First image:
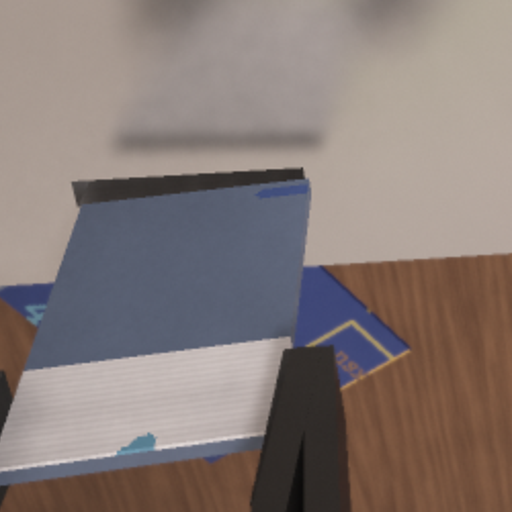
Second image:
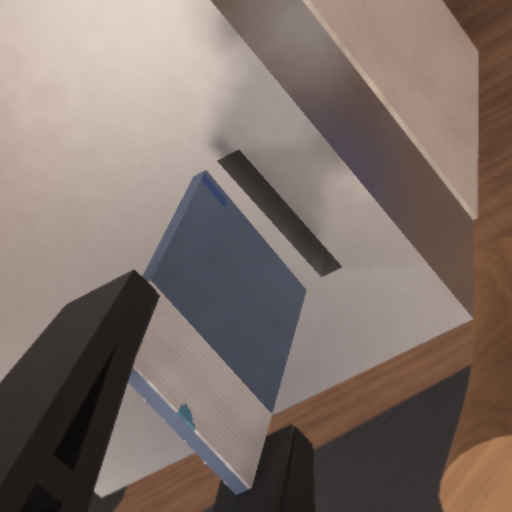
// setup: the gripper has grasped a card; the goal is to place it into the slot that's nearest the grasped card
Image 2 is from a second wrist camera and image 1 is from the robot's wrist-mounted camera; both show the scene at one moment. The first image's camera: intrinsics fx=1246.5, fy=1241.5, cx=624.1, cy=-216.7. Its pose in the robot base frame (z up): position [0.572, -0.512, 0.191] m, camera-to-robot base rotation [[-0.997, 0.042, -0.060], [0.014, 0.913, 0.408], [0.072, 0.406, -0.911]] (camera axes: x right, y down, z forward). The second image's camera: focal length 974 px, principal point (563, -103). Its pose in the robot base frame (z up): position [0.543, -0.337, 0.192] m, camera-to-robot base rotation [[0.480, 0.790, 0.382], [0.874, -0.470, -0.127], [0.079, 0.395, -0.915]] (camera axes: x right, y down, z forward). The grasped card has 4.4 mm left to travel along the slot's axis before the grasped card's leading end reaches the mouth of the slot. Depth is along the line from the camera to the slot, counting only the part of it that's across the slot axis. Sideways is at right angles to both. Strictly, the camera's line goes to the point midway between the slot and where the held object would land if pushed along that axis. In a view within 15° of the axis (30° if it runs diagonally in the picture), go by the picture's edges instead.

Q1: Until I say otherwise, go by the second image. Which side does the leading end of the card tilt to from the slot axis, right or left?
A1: right
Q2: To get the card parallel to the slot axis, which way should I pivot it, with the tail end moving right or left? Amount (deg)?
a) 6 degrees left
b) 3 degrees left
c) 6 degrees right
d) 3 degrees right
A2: d
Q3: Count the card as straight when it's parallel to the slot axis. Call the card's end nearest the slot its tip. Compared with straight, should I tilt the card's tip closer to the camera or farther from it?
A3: Closer to the camera.
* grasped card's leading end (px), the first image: (198, 197)
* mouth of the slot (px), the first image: (190, 187)
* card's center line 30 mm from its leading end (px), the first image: (142, 439)
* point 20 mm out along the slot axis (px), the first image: (140, 329)
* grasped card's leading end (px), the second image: (252, 233)
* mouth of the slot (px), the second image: (281, 215)
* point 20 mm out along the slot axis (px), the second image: (252, 325)
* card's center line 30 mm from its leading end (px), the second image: (184, 410)
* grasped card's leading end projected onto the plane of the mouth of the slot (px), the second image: (258, 212)
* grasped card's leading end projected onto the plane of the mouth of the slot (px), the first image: (207, 169)
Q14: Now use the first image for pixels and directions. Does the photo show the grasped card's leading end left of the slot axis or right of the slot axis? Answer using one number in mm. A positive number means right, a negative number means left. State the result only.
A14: 1
